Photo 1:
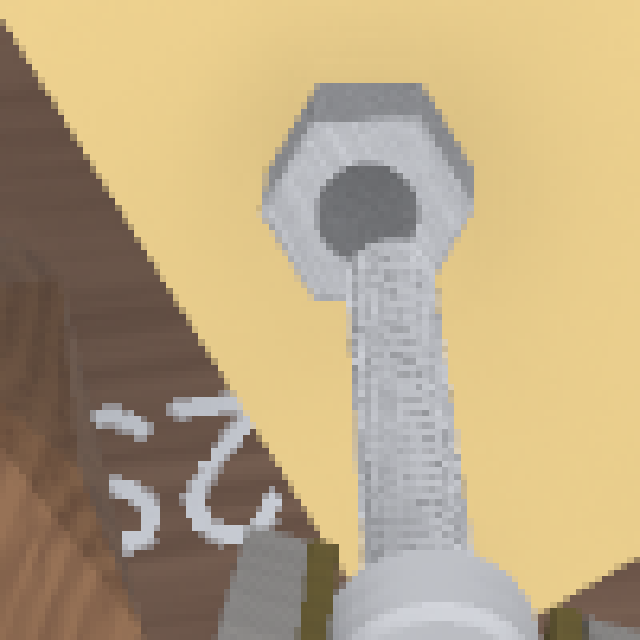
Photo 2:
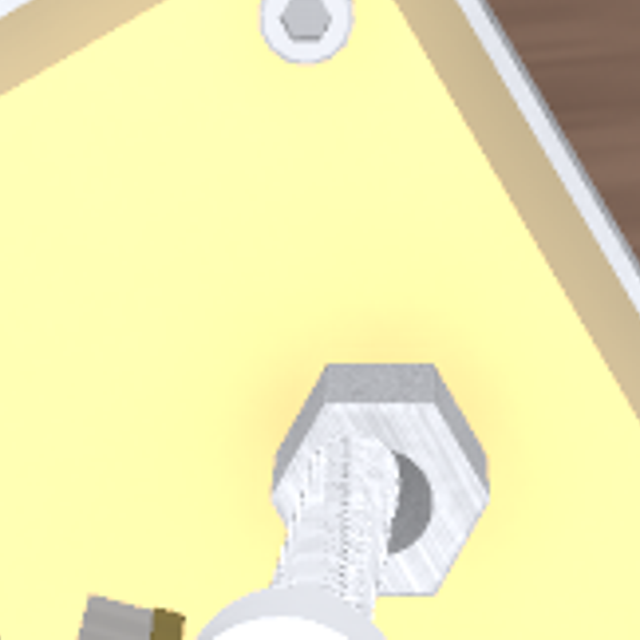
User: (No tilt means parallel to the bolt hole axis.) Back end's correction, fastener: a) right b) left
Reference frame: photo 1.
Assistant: b
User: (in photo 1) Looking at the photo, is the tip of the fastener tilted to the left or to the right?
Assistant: To the left.
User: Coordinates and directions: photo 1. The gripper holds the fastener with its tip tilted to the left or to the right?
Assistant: The tip is tilted to the left.
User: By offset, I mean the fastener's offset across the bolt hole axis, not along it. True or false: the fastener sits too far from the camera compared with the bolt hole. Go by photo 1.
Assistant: True
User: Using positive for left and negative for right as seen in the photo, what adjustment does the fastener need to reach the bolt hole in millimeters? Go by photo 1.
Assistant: +1.7 mm
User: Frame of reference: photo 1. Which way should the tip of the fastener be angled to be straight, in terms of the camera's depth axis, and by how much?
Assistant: Away from the camera, 5°
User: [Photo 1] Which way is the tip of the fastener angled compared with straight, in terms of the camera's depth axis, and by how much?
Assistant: Toward the camera, 5°
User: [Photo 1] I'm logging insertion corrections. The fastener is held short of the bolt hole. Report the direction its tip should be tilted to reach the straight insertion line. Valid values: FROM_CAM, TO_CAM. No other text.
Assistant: FROM_CAM
